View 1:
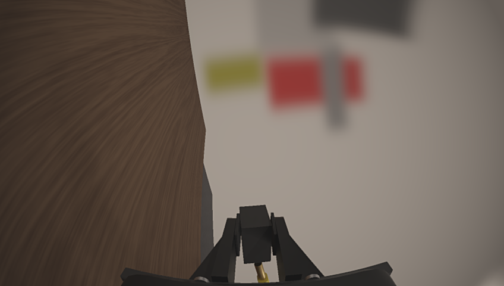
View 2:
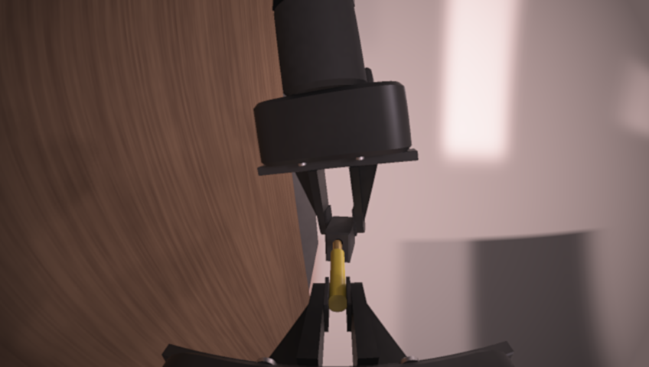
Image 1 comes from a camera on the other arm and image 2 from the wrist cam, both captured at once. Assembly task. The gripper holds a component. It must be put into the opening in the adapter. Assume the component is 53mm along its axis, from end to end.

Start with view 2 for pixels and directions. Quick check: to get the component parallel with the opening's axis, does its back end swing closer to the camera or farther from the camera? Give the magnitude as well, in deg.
farther, 4°
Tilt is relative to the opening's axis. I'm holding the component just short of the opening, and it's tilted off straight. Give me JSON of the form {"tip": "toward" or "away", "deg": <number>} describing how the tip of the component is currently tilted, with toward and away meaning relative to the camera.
{"tip": "away", "deg": 4}
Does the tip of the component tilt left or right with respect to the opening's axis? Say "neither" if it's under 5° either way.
left
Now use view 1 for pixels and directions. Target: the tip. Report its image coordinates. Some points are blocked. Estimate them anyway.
x=258, y=263
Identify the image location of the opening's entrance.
x=257, y=256
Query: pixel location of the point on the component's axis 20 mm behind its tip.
x=263, y=281
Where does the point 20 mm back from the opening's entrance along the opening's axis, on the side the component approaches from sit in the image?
x=257, y=276
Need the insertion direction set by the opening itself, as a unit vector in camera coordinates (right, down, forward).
[-0.02, -0.97, -0.25]
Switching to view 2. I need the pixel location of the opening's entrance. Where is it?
x=338, y=242
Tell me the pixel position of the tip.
x=337, y=243
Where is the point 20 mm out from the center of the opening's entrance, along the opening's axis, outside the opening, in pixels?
x=331, y=259
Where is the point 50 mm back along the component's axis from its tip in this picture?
x=337, y=298
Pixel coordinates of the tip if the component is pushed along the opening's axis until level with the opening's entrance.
x=338, y=240
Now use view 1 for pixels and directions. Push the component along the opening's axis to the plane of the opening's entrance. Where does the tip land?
x=257, y=258
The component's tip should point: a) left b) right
b
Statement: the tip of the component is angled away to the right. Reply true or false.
false
